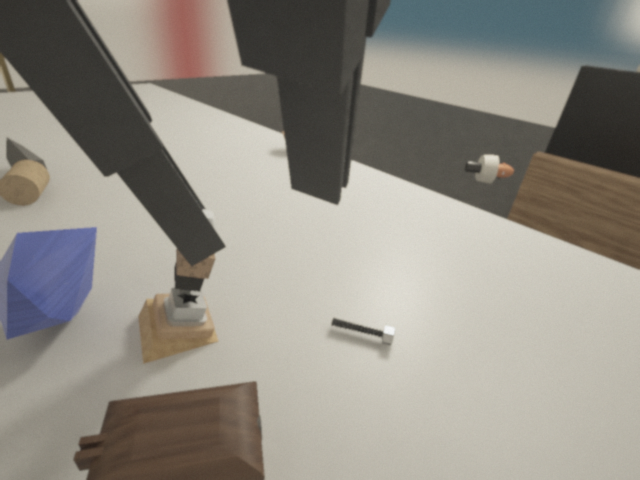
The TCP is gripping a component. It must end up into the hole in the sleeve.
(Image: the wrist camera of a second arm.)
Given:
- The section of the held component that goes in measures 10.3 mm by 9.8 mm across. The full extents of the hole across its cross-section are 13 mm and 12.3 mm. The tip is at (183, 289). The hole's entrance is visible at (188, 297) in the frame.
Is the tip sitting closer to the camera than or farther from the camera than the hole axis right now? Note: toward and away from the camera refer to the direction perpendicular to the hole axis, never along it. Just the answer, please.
farther

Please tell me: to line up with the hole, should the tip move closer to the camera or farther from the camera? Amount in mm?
5.1 mm closer

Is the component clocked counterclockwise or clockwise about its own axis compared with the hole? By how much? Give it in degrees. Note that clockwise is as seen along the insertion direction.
6.5 degrees clockwise

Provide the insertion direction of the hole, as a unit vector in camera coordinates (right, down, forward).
[-0.37, 0.85, 0.36]

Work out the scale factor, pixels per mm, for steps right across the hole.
1.9

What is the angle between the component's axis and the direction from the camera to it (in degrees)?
53.8

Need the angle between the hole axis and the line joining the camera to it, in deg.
53.8

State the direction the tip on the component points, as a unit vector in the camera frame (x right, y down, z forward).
[-0.40, 0.84, 0.37]

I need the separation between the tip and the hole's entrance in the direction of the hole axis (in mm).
1.0

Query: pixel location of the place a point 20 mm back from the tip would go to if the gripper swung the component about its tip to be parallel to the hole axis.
(192, 260)

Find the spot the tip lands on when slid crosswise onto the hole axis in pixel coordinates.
(189, 296)

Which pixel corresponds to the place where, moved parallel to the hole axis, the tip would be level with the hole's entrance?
(183, 290)

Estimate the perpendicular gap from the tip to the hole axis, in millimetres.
6.5
